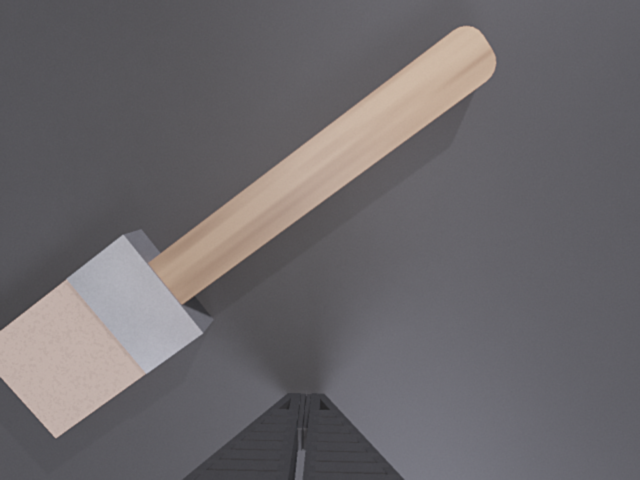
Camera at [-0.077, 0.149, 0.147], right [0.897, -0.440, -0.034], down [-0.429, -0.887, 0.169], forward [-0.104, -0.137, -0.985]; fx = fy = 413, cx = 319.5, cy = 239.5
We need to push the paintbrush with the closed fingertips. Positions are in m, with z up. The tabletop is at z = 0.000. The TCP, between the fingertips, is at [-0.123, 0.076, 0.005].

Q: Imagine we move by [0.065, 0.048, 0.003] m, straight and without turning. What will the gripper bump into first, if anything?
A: Nothing

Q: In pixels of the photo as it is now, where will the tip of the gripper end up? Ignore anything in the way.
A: [414, 212]

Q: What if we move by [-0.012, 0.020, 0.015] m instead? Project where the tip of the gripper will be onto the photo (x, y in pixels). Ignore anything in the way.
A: [245, 392]
